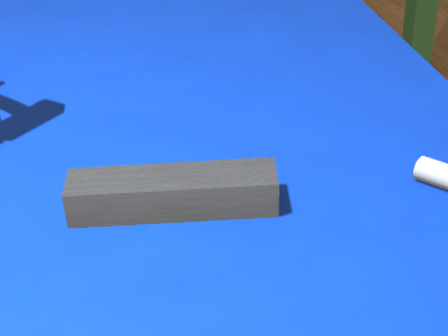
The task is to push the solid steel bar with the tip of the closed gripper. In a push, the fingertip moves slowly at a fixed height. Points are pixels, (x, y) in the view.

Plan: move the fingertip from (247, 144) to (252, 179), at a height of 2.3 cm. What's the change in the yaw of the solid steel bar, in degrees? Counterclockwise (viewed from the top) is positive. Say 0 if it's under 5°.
-16
